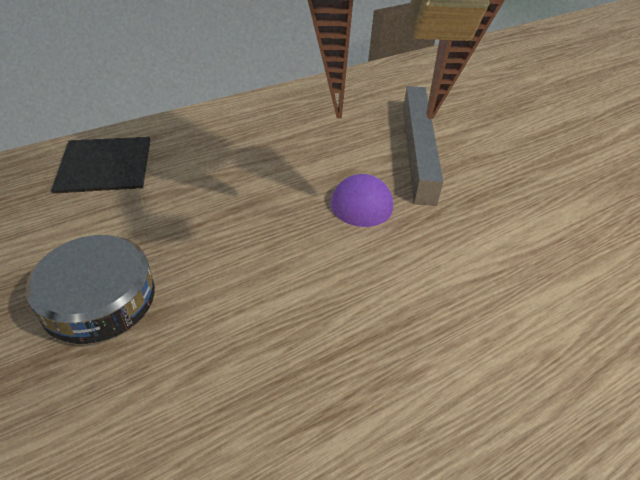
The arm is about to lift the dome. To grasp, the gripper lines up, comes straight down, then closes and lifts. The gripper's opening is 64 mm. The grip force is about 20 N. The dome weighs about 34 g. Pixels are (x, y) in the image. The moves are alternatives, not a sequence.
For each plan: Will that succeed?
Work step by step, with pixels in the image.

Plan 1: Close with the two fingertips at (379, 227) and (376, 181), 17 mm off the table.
Way in: a finger hits the dome at (373, 176).
Answer: No.

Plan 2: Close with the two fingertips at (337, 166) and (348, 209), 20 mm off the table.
Way in: clear.
The fingers overlap it by 6 mm from their tips.
They only catch its edge, so the first finger pushes it aside.
Answer: No.
